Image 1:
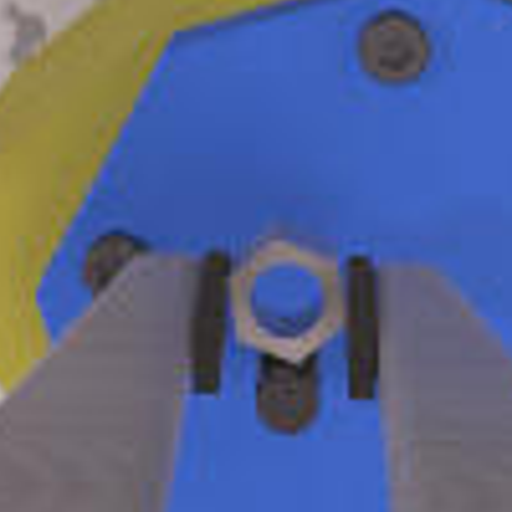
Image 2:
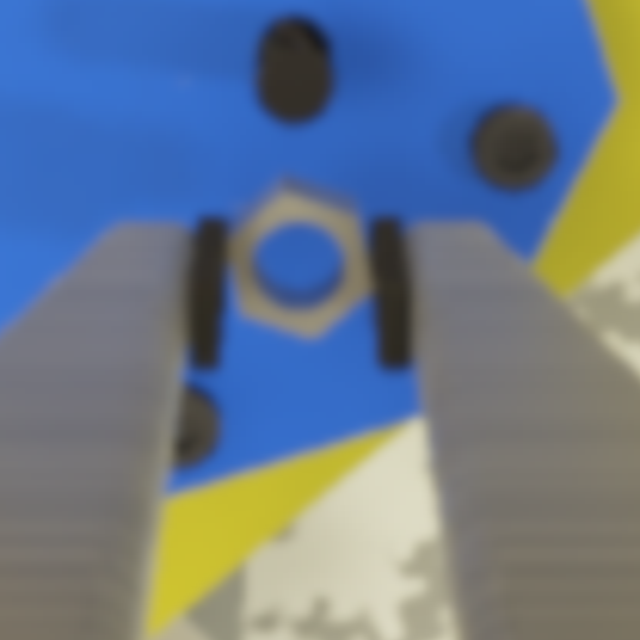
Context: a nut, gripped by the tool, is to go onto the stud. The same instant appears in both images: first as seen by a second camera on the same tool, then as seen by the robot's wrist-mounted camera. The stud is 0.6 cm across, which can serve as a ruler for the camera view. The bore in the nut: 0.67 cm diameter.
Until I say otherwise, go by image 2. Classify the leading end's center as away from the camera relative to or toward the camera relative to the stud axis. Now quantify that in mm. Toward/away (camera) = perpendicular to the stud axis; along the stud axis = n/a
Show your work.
Image 2: leading end at [298, 244], stud at [294, 87]
Image 1: leading end at [287, 278], stud at [287, 405]
Let g be the gap along the axis, d the offset away from image 2's camera, and s the offset to the right in image 2
s ≈ 0.4 mm
In image 2 it looks 11.4 mm out along the axis: 0.24 g + 0.97 d = 11.4
In image 1 it looks -10.5 mm out along the axis: 0.43 g - 0.9 d = -10.5
Solving: g = 0.1 mm, d = 11.7 mm
=> Away, 11.7 mm
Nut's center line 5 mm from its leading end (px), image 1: [287, 300]
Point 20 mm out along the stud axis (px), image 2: [293, 162]
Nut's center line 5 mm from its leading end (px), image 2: [298, 266]
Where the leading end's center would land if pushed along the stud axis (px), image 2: [298, 244]
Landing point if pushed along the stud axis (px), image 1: [287, 277]
